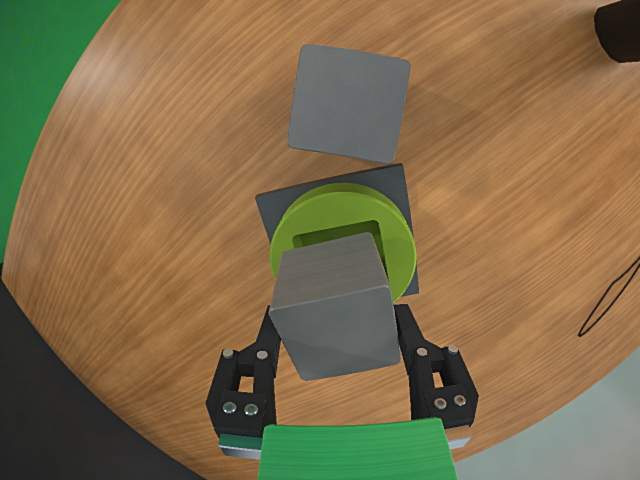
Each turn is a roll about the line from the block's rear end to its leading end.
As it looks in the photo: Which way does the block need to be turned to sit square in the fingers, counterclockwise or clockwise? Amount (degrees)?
Clockwise, 15 deg
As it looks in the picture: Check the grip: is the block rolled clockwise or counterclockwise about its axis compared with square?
Counterclockwise
